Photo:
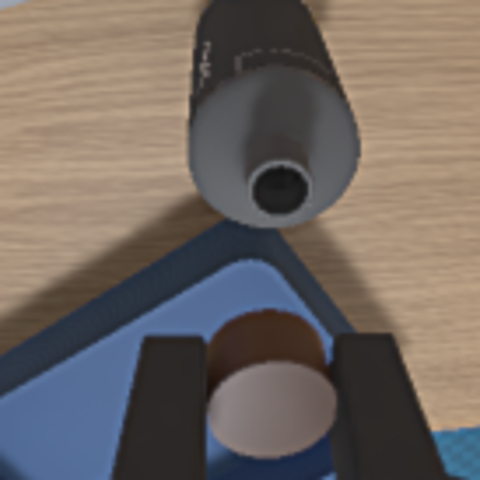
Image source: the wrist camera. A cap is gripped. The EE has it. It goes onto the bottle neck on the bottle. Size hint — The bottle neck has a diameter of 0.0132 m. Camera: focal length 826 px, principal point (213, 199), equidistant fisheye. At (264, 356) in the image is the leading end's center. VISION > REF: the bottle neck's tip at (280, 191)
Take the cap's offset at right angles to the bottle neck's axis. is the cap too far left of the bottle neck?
yes
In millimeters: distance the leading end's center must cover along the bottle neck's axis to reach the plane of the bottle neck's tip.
45.2 mm
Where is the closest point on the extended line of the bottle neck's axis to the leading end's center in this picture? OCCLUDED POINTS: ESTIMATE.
(301, 340)
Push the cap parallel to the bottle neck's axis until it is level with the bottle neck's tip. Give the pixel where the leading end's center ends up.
(252, 204)
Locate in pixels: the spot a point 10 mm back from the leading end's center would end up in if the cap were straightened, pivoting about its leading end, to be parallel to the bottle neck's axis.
(267, 403)
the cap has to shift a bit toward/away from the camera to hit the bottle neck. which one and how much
toward, 2.1 mm
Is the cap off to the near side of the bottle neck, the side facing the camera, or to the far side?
far
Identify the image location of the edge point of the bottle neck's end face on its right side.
(314, 187)
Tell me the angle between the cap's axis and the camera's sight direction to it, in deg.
39.7°
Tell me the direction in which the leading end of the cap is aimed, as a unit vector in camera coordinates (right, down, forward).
[-0.05, -0.47, 0.88]
